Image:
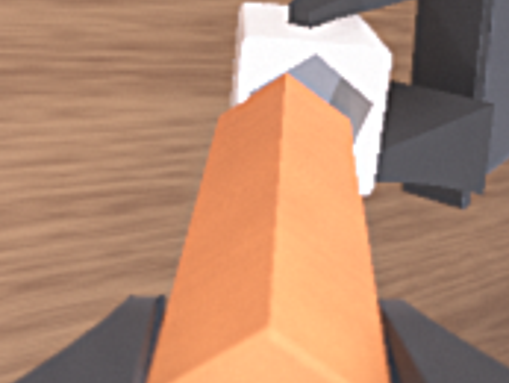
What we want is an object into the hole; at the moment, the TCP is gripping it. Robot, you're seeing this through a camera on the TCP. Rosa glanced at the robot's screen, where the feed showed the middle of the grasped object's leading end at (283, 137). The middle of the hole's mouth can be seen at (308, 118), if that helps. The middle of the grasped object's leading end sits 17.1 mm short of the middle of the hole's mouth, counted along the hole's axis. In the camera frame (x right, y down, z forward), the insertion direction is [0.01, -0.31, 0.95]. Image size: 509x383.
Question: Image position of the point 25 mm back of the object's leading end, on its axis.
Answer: (281, 179)

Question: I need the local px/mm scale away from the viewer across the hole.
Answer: 4.2

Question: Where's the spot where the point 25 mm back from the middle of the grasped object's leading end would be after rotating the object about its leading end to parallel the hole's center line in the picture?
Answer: (290, 173)

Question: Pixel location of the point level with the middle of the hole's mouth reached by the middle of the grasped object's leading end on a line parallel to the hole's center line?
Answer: (279, 116)

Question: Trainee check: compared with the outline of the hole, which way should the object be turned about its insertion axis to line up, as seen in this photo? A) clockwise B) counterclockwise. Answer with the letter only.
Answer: A

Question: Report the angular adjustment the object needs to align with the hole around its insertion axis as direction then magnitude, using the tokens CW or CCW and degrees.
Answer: CW 4

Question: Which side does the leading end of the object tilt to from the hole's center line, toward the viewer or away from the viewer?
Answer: Toward

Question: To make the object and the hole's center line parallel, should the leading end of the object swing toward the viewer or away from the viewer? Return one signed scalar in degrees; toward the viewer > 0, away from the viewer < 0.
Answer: -2

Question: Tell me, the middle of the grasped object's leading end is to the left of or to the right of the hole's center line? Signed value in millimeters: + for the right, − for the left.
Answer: -6.3

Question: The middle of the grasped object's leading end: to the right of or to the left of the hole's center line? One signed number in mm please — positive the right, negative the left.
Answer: -6.3

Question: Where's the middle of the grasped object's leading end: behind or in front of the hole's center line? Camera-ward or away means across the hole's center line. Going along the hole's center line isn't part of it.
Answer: In front

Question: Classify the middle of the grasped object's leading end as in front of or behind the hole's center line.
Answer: In front

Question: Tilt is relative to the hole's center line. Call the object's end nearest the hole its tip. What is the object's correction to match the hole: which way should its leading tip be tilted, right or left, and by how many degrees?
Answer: Left, 5 degrees
